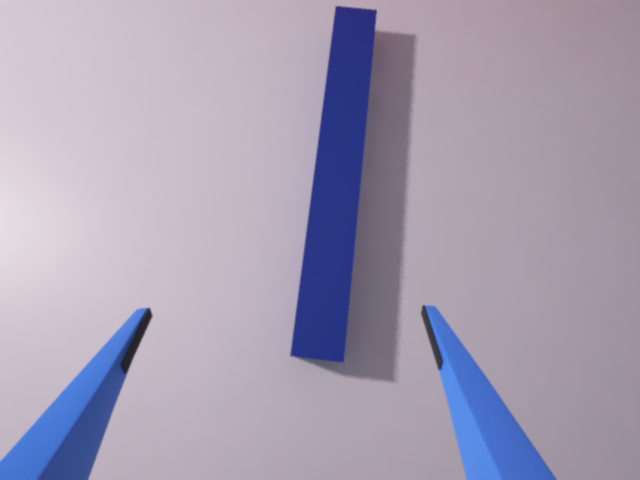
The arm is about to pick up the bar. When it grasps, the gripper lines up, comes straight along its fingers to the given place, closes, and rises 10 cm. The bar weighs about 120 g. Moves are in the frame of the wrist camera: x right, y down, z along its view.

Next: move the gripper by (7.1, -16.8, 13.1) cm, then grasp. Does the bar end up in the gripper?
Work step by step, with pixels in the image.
Open fingertips: (338, 26) and (478, 25)
Their height above the table: 1.8 cm
Way in: a finger hits the bar at (338, 30).
Answer: No.
